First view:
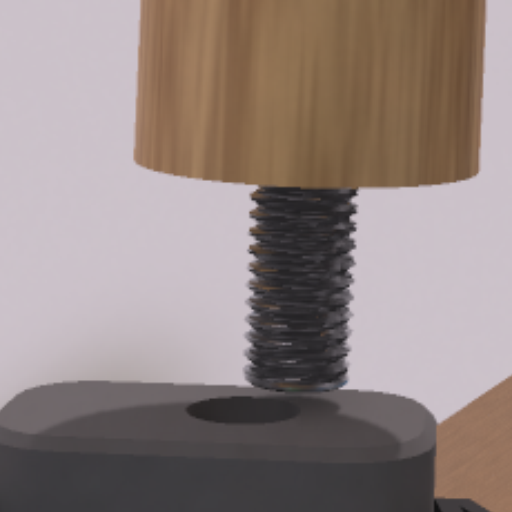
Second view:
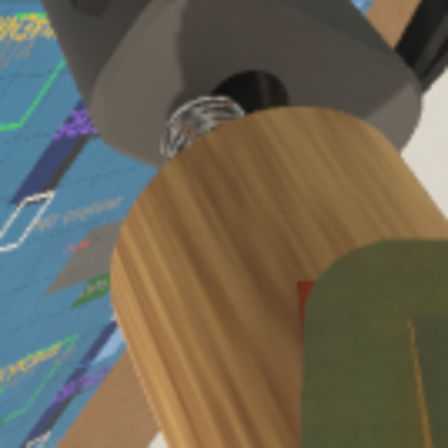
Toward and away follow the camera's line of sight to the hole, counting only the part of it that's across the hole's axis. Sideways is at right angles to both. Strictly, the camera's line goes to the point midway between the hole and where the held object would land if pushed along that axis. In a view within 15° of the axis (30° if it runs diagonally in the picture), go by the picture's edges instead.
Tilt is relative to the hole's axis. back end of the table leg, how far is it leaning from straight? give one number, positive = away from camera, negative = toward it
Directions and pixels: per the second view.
-2°
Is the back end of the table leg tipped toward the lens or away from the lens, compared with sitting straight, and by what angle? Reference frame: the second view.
Toward the lens, 2°
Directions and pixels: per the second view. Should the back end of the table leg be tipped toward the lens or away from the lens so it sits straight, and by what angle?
Away from the lens, 2°
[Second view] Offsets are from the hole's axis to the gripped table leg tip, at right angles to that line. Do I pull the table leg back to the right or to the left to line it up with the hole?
right
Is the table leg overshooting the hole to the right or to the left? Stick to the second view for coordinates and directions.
left
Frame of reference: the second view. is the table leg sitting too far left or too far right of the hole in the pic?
too far left
